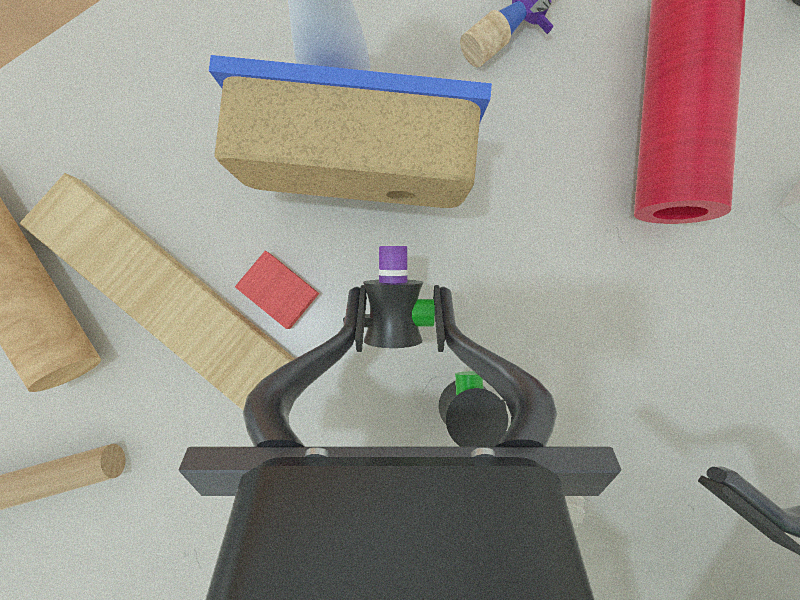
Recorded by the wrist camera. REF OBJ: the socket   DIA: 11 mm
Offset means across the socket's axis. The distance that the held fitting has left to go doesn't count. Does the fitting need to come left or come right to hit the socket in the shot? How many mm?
Right, 1.2 mm
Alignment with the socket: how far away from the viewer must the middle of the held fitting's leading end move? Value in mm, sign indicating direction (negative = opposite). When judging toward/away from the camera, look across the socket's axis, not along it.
+4.3
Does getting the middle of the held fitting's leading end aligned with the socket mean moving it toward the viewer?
No
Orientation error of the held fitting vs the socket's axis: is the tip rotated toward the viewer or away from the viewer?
Toward
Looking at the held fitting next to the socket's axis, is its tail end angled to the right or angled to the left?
Right
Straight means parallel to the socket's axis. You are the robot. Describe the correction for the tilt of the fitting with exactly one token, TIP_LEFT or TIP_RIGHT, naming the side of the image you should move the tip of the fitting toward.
TIP_RIGHT
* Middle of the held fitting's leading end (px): (393, 246)
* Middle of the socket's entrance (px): (401, 196)
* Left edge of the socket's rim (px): (386, 194)
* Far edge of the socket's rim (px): (401, 200)
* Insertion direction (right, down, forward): [0.09, -0.99, 0.05]
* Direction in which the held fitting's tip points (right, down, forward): [0.00, -0.99, -0.14]
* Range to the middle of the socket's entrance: 14.3 cm
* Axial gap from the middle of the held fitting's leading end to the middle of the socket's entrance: 18.8 mm
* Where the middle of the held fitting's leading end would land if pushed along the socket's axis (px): (398, 191)
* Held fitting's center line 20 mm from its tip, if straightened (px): (387, 304)
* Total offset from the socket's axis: 4.5 mm
